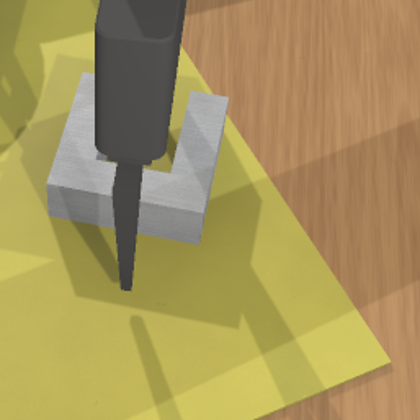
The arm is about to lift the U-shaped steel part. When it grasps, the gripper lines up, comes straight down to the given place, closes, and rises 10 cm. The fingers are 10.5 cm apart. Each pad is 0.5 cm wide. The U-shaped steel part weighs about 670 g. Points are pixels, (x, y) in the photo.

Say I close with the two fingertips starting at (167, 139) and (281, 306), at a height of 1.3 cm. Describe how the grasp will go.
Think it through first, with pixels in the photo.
Way in: clear.
The fingers overlap it by 1.3 cm from their tips.
Width at the pads: 2.4 cm
Once gripped, the pads press on it about 30° from head-on.
Weight: about 670 g
Center of mass: (137, 164), 2.9 cm horizontally from the middle of where it's gripped
That's more twist than the pads can resist.
Answer: It swings in the fingers, since they grip too far from its center of mass.
